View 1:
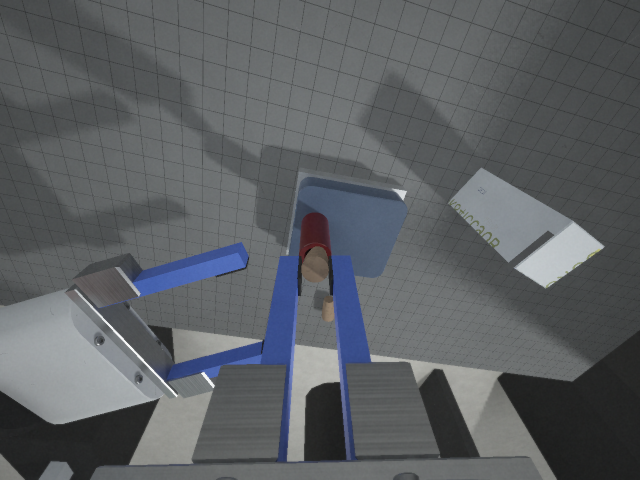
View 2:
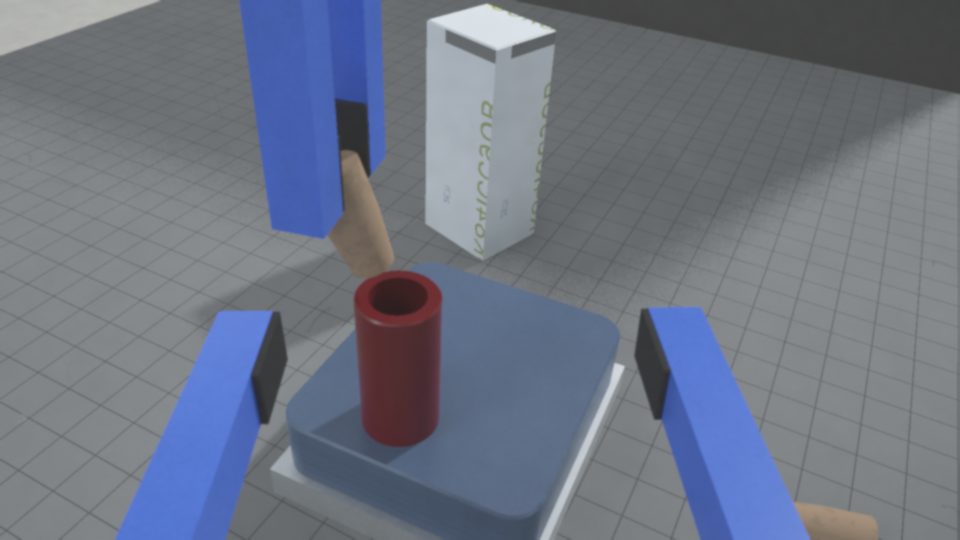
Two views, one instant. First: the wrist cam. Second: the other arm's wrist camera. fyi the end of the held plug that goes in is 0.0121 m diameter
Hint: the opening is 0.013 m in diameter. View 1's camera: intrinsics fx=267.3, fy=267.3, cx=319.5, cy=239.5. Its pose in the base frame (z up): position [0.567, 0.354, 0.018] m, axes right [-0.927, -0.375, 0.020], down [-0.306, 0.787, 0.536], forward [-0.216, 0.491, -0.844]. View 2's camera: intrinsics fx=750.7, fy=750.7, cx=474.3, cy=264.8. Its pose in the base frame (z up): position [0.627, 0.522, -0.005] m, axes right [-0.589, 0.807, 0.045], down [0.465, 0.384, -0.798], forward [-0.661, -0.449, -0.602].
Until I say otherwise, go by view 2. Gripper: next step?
Swing the held plug's tail end 19° right and 3° towards the camera, pivoting on its tip. Move the held plug 5 mm right and 3 mm towards the camera. Then guide it straight in.
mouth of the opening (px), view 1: (315, 256)
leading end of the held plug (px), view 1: (317, 254)
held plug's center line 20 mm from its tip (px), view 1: (315, 266)
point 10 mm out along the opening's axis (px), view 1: (315, 267)
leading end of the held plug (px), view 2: (373, 264)
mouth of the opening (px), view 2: (398, 296)
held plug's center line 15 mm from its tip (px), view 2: (346, 206)
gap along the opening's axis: 6 mm
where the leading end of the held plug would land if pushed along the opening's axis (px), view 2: (374, 287)
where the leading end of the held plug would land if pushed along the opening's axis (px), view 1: (317, 248)
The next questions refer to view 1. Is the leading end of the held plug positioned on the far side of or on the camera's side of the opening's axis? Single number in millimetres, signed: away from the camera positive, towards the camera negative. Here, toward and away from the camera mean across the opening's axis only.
-6
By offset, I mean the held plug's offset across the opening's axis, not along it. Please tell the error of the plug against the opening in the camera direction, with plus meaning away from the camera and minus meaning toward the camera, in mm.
-6 mm
